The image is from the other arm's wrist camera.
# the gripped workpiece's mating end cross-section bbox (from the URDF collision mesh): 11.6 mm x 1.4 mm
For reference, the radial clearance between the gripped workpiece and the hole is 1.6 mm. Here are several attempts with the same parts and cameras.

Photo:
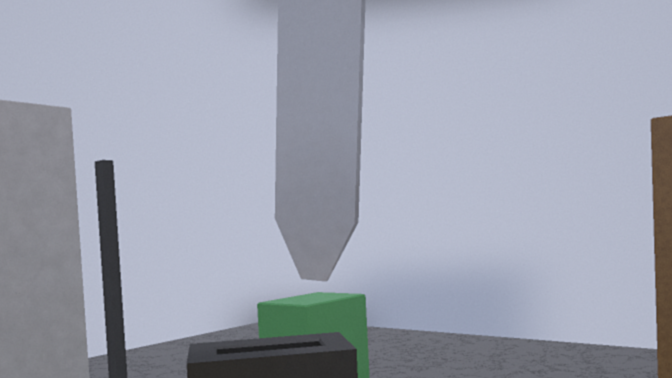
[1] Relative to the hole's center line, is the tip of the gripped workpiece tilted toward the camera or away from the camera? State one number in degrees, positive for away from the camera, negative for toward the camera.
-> 3
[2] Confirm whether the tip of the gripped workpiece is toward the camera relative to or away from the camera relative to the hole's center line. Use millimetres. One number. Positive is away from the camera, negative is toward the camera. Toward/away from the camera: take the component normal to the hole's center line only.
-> -4.4
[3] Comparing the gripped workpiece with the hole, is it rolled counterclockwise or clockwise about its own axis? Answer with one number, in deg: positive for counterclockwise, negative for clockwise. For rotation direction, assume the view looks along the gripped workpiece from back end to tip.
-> -34
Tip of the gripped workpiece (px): (314, 280)
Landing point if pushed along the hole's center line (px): (317, 350)
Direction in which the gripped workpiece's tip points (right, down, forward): [-0.03, 0.99, 0.12]

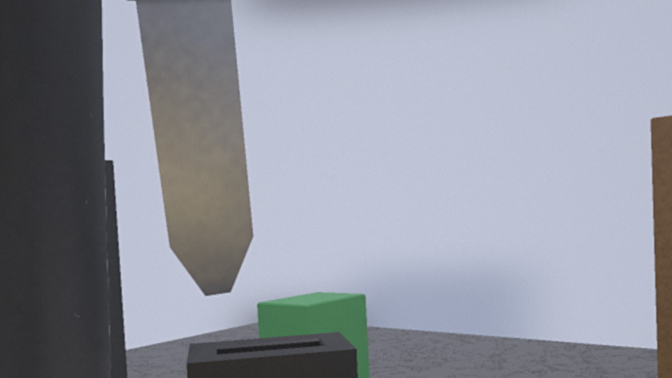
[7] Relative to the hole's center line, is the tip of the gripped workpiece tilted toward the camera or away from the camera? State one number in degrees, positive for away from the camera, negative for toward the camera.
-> 14
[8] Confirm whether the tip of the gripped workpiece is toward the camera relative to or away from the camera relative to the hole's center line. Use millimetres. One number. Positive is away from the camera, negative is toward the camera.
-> 3.2
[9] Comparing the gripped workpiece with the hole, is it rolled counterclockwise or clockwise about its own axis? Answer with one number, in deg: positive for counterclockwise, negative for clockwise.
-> 6
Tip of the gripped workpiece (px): (217, 293)
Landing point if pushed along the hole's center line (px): (220, 345)
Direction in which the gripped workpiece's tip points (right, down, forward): [0.05, 0.95, 0.31]
